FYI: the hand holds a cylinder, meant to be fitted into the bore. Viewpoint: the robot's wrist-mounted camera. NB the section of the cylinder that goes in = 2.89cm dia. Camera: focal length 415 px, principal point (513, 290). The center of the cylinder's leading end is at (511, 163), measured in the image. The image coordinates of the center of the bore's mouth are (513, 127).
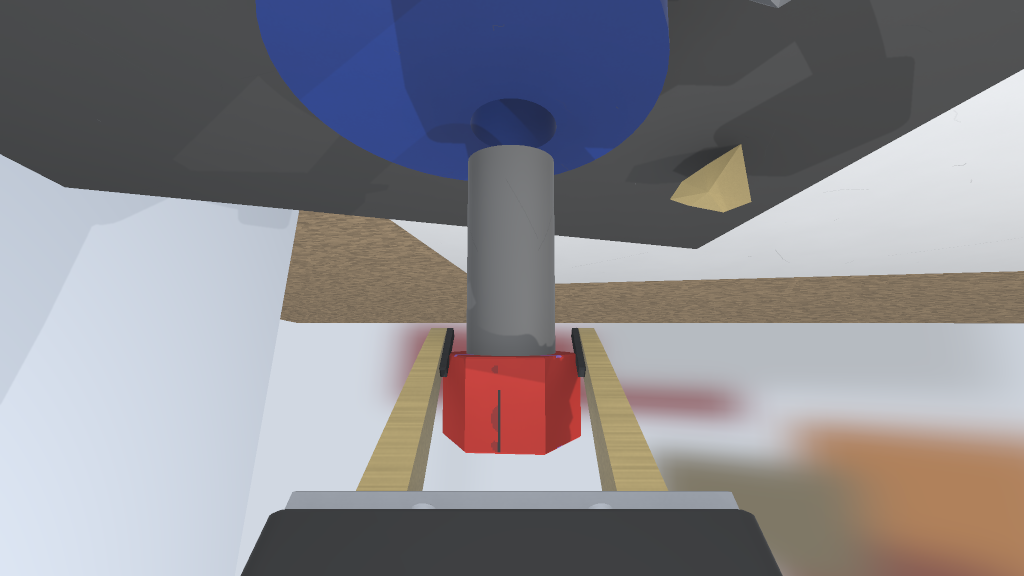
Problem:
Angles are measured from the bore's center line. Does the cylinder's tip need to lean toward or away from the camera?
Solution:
It needs to lean away from the camera.
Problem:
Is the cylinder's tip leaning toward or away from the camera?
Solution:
It's leaning toward the camera.
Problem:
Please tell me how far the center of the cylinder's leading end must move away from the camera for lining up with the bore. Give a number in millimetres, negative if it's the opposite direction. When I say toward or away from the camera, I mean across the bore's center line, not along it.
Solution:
+5.6
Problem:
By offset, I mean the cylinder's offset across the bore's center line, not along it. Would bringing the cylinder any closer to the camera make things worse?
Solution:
Yes
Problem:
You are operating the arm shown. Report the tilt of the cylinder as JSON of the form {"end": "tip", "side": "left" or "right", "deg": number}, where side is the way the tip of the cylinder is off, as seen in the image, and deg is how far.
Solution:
{"end": "tip", "side": "left", "deg": 3}
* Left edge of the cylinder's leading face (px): (468, 162)
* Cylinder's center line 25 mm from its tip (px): (510, 235)
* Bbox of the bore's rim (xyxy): [470, 98, 556, 151]
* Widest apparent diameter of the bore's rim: 86 px
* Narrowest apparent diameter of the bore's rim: 53 px
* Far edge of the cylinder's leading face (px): (509, 178)
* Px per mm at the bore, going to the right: 2.8
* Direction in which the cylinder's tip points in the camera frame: [0.00, -1.00, 0.08]
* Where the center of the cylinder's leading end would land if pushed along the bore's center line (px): (513, 117)
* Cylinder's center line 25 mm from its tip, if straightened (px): (507, 232)
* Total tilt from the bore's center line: 9°
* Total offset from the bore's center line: 5.6 mm
